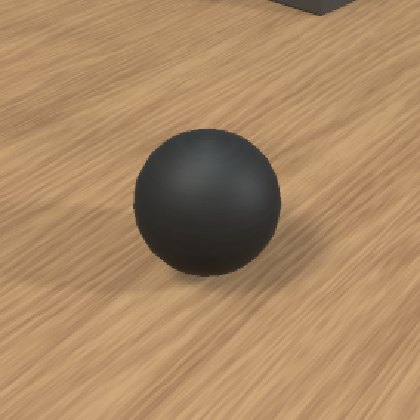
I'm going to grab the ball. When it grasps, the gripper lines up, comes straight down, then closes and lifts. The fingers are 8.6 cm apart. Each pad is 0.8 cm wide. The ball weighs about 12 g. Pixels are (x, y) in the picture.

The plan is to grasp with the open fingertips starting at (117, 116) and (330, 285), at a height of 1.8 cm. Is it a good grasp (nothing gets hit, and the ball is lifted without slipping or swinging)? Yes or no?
Yes
